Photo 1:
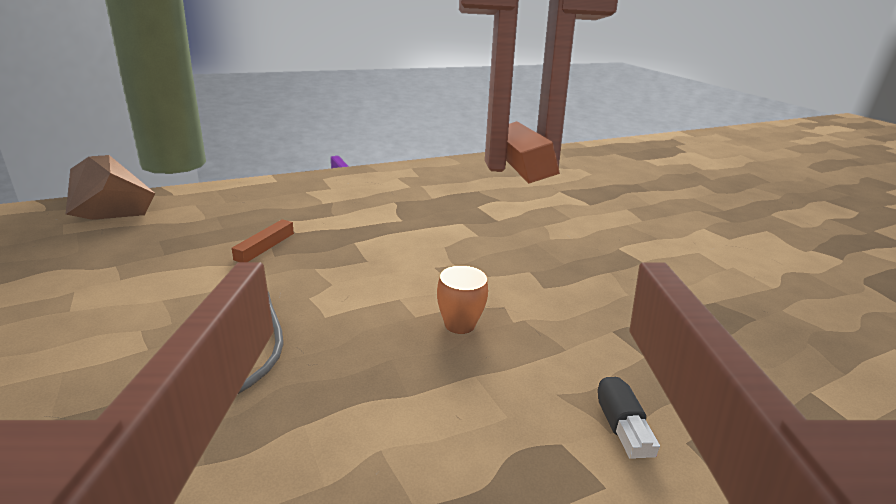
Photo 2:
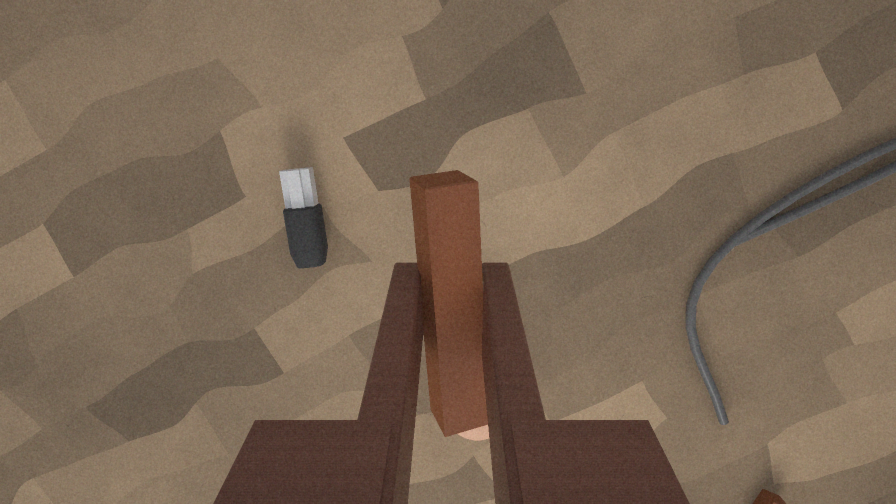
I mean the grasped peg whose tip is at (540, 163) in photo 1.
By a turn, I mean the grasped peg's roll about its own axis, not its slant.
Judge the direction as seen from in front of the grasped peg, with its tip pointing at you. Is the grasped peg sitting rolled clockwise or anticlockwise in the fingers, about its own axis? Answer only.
Anticlockwise
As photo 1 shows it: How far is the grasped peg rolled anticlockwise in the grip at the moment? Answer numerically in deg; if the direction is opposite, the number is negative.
+20
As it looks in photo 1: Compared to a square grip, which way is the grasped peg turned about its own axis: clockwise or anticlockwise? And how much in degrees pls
20° anticlockwise
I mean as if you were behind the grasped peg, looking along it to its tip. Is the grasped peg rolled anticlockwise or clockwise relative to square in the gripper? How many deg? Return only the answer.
20° clockwise
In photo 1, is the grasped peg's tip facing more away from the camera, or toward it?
Toward
